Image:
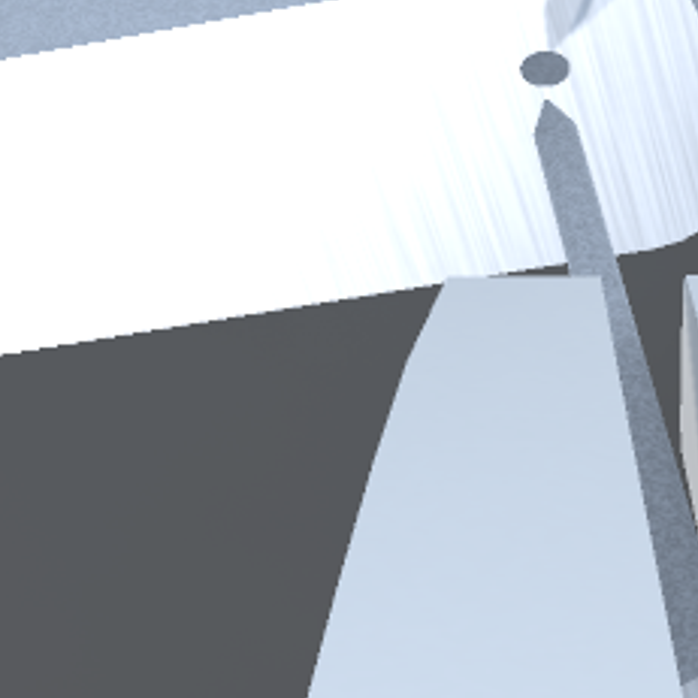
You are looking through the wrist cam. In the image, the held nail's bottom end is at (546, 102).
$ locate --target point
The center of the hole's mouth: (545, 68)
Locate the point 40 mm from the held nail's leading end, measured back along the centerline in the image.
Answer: (673, 555)

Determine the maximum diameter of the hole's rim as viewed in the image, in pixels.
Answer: 50 px

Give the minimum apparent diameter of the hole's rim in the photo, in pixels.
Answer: 36 px

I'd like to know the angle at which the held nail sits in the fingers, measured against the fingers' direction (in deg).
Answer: 14 degrees

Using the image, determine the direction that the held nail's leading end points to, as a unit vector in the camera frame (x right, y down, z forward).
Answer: [-0.08, -0.47, 0.88]

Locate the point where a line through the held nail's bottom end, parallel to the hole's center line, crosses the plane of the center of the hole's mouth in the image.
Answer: (545, 68)

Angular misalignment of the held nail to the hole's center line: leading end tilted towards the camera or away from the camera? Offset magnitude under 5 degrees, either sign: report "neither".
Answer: Away

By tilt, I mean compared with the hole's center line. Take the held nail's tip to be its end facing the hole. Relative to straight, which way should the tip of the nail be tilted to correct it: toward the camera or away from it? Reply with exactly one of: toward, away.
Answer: toward

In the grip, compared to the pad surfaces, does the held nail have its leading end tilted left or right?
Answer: Left
